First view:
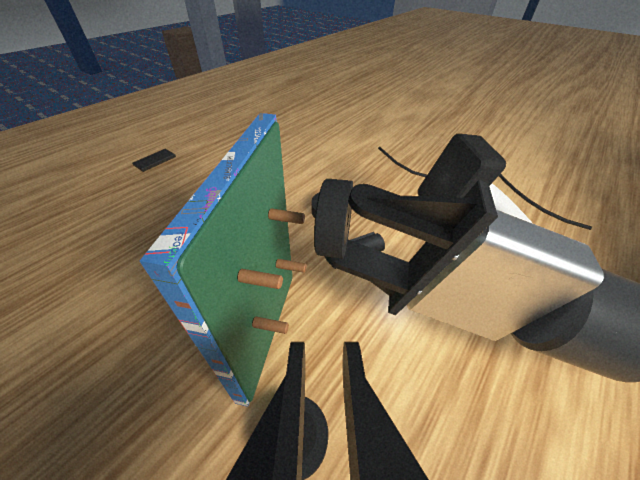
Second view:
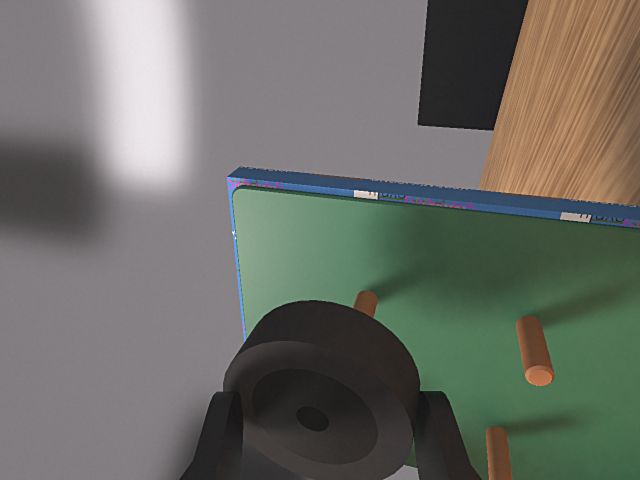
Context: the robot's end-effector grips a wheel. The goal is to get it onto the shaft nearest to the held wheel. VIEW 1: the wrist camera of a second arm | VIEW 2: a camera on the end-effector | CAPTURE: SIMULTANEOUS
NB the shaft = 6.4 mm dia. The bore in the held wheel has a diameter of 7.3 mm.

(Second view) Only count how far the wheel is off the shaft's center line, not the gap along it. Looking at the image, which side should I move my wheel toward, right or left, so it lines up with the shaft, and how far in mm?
Right, 3.4 mm
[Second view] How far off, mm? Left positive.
3.4 mm
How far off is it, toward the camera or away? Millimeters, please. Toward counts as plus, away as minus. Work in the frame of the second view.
-1.0 mm
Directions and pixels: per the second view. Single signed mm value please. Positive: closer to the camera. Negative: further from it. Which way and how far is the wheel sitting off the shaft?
-1.0
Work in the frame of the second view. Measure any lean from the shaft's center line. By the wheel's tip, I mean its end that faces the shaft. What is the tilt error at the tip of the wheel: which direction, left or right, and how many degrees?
Right, 2°
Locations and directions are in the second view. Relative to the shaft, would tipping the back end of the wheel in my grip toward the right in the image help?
Yes
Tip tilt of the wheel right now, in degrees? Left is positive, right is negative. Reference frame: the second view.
-2°
